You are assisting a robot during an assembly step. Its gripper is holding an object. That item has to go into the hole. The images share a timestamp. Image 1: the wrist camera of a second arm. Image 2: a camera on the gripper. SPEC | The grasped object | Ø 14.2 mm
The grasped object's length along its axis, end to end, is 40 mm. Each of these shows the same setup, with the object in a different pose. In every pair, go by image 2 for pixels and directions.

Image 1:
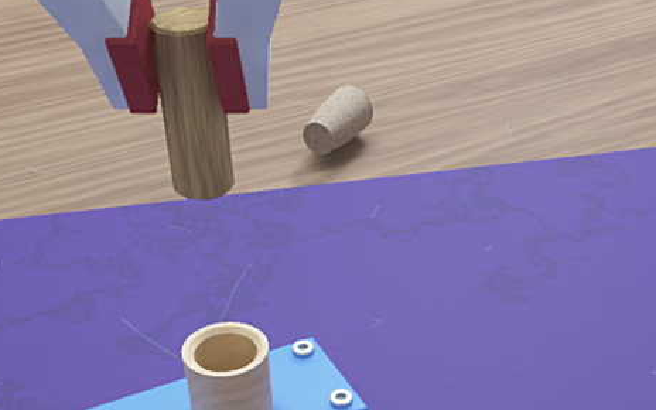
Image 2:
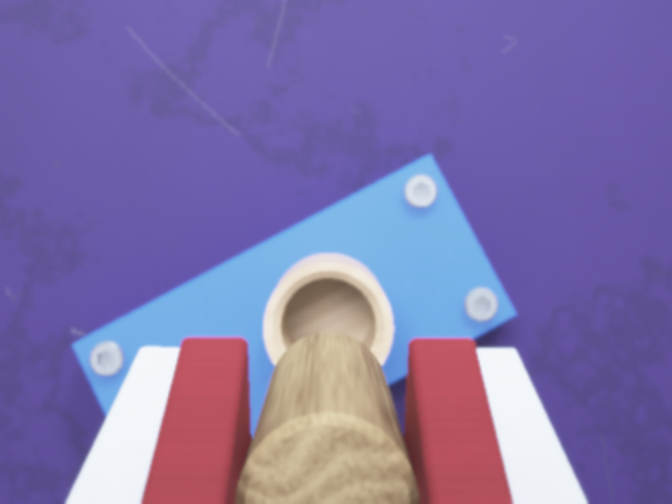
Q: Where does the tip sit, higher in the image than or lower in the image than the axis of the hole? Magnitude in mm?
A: 0 mm

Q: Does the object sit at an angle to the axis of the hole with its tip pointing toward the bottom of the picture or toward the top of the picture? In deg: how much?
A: 0°

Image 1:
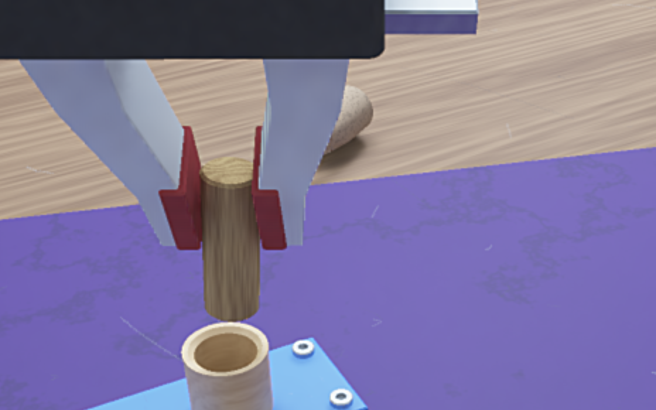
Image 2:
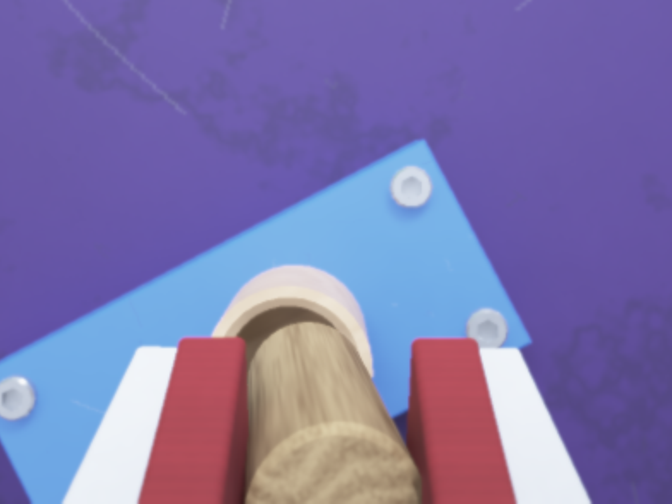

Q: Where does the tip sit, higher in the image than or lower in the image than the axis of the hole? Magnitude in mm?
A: 2 mm higher

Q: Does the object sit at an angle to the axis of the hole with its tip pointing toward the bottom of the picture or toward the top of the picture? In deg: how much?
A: 0°
